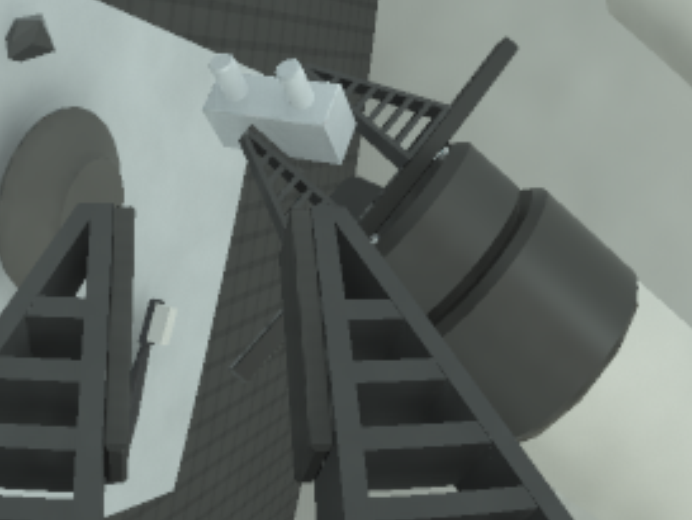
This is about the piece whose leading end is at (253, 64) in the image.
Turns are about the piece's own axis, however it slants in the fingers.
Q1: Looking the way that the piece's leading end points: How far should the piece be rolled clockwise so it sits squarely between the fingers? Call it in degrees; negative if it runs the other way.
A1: -20
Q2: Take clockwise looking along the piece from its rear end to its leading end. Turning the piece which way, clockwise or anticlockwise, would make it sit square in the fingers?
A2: anticlockwise
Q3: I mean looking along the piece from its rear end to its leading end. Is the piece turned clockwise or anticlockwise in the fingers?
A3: clockwise
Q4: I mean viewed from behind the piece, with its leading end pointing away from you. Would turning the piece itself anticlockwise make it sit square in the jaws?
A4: yes
